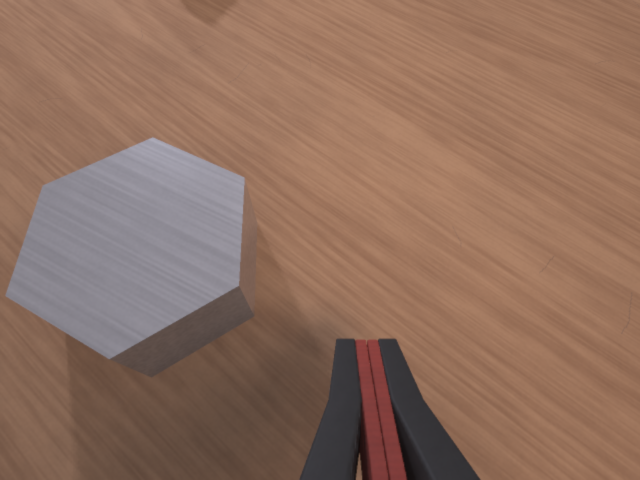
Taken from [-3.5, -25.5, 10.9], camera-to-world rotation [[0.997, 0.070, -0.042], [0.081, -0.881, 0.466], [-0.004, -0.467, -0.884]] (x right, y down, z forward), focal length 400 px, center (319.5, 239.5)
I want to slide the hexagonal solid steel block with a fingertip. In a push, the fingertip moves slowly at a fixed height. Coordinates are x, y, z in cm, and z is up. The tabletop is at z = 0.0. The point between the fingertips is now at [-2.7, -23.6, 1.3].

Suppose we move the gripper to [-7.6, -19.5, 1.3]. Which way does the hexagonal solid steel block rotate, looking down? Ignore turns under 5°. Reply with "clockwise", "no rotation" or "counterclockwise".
counterclockwise
